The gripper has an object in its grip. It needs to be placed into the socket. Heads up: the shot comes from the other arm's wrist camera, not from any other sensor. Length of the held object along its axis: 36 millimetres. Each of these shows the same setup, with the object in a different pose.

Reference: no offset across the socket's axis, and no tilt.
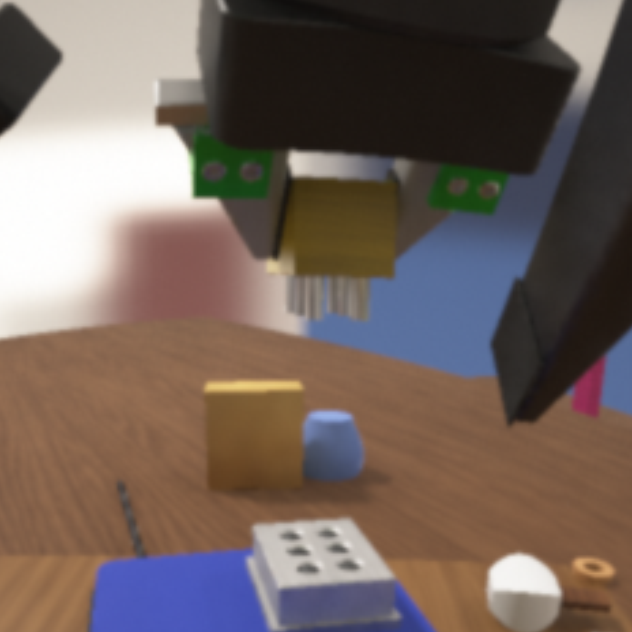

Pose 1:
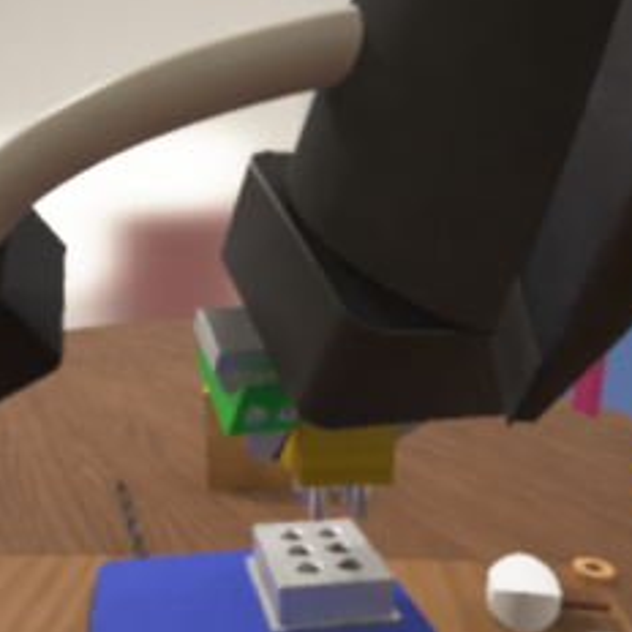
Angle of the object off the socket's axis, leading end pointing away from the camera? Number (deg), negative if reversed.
0
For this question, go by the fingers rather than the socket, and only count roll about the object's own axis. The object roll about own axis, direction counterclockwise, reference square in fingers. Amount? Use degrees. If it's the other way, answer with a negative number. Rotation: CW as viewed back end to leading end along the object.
-16
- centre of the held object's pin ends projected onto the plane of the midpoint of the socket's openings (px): [327, 549]

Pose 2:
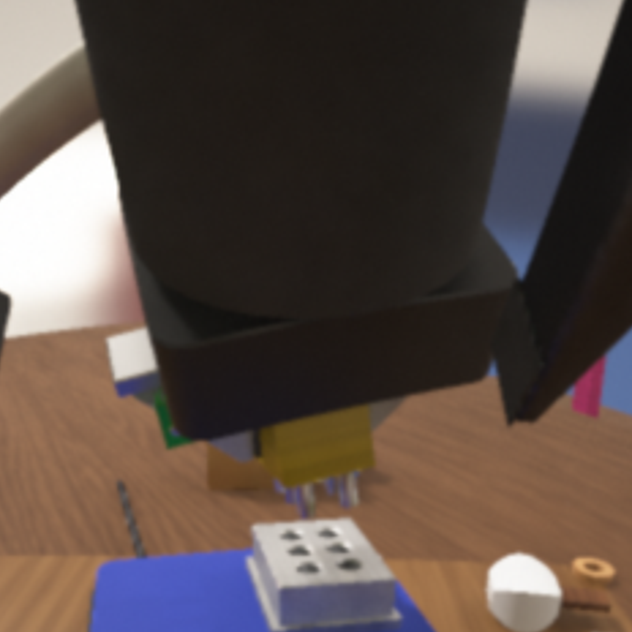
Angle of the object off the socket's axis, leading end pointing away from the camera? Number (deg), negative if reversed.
3
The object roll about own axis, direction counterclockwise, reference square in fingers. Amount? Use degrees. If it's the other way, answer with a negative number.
5
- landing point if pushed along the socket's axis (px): [313, 552]

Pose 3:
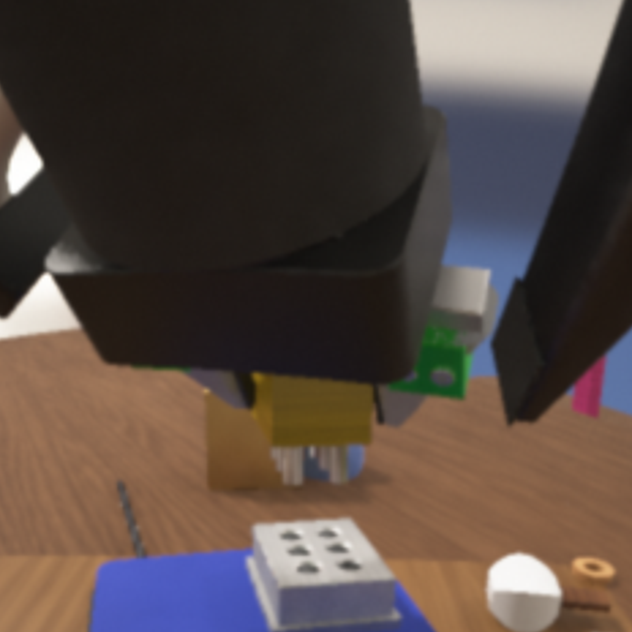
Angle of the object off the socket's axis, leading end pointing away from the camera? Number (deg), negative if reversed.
0
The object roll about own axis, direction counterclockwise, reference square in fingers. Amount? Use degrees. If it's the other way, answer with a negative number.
30
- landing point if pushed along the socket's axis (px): [304, 557]

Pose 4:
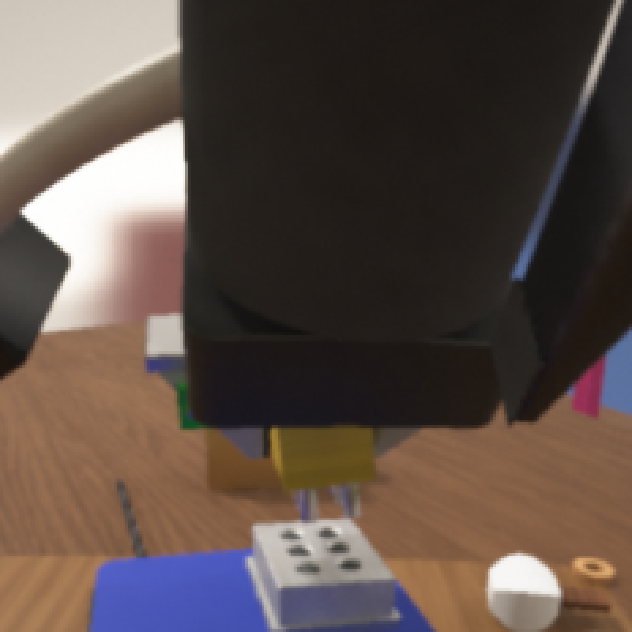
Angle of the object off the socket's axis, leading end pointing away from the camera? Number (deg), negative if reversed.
-2
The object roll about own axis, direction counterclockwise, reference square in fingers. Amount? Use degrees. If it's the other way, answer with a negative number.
0
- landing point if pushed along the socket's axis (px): [323, 542]

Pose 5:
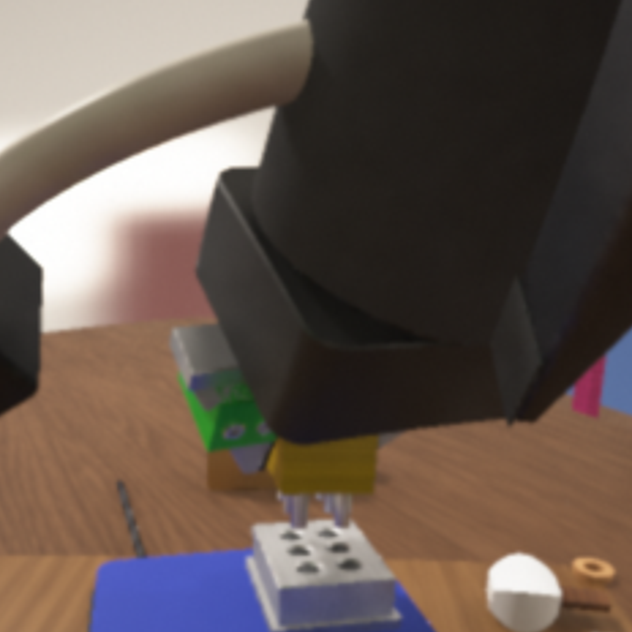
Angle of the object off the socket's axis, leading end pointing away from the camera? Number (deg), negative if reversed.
-1
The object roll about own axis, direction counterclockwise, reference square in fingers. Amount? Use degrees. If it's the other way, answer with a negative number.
-17
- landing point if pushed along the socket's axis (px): [310, 549]

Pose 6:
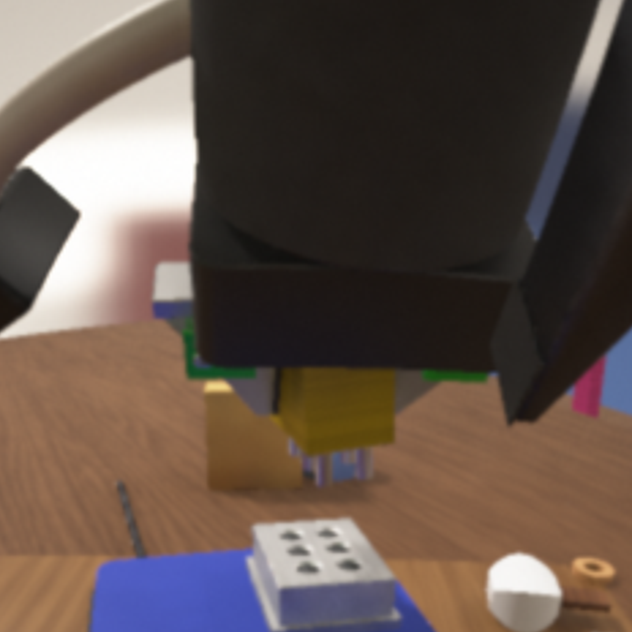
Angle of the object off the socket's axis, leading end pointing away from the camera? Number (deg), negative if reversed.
7
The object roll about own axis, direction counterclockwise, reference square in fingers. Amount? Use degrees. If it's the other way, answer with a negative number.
13
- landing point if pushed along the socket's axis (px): [326, 541]

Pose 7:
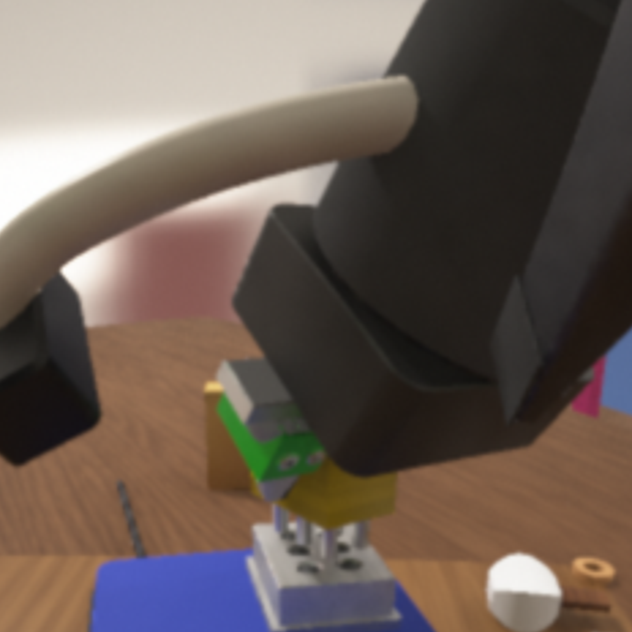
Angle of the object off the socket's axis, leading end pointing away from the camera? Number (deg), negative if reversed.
0
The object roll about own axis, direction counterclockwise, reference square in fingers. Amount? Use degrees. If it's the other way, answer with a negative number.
0
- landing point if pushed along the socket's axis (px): [319, 544]
